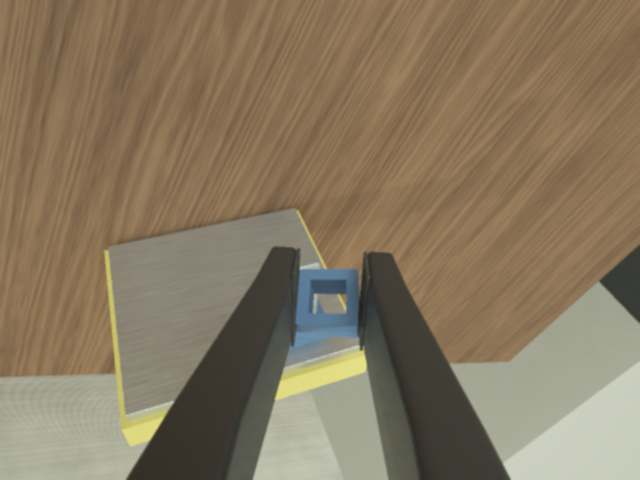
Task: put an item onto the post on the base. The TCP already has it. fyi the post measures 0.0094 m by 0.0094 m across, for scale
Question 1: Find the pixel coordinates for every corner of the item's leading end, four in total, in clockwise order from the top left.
(303, 284), (359, 284), (359, 338), (300, 337)
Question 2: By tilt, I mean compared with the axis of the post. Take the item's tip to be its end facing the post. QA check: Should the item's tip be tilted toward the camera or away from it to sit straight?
The tip should be tilted 14° toward the camera.
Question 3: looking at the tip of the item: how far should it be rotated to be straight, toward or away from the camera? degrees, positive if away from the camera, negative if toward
-14°
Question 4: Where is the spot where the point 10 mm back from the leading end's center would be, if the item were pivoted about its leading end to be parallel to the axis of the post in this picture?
(332, 289)
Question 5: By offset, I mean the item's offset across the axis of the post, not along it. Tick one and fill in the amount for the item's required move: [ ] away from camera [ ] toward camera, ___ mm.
Away from camera, 24 mm
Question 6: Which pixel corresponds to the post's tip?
(302, 256)
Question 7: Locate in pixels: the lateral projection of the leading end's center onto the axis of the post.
(302, 250)
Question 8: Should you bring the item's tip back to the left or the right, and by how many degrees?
The left, 8°
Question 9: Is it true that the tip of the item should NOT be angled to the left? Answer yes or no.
no
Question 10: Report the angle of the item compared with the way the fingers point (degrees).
55
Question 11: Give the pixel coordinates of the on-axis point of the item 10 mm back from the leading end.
(327, 296)
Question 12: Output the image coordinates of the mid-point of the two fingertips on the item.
(330, 284)
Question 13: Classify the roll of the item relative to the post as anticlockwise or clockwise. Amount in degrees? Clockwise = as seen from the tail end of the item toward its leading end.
23° clockwise
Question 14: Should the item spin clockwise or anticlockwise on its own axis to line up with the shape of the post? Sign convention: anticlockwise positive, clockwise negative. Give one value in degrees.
+23
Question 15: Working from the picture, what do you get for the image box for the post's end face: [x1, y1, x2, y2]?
[287, 246, 317, 268]
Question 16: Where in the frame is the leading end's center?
(330, 310)
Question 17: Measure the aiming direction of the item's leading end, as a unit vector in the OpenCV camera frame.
[0.09, 0.51, 0.86]
